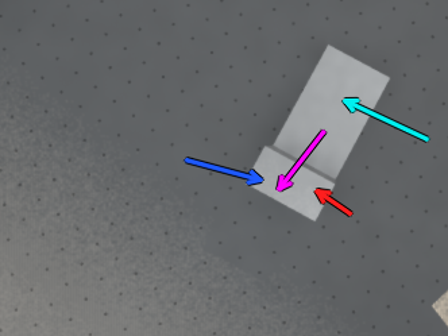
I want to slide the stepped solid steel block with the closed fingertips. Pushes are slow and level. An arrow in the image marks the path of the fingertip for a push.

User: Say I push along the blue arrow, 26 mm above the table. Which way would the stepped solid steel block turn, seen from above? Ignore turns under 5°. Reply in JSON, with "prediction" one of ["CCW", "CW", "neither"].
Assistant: {"prediction": "CCW"}
